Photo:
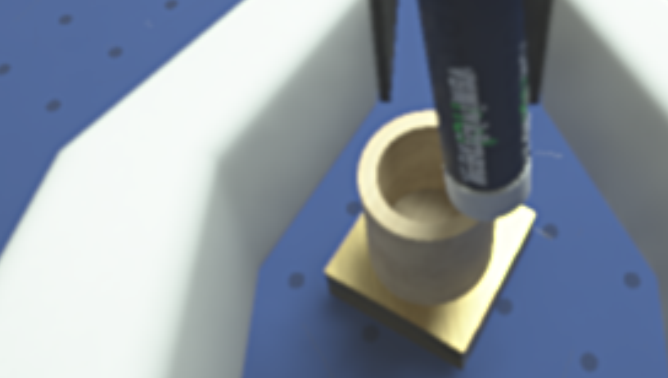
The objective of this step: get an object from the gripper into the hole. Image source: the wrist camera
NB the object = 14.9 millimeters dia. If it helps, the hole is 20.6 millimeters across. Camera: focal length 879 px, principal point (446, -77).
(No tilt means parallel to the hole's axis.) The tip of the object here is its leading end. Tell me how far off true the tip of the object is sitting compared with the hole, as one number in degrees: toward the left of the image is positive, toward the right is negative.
-5°
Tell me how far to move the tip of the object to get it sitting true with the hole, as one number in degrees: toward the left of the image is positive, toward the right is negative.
5°
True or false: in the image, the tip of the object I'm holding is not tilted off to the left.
True
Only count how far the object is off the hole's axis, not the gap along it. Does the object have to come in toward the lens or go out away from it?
out
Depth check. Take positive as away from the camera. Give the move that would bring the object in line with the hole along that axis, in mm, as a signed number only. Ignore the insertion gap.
+6.5
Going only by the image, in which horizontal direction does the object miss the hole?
Rightward
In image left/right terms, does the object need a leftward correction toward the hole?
Yes
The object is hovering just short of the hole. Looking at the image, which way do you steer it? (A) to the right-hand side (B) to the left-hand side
B
